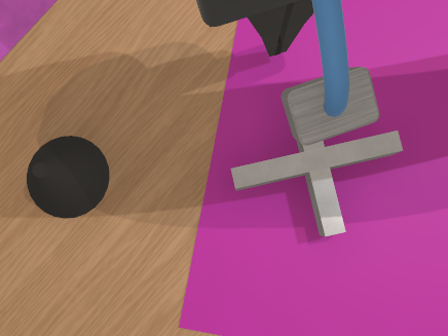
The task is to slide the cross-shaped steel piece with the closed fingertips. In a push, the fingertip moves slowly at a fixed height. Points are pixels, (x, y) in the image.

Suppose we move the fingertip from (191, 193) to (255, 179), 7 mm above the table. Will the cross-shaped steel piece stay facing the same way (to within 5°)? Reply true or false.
true
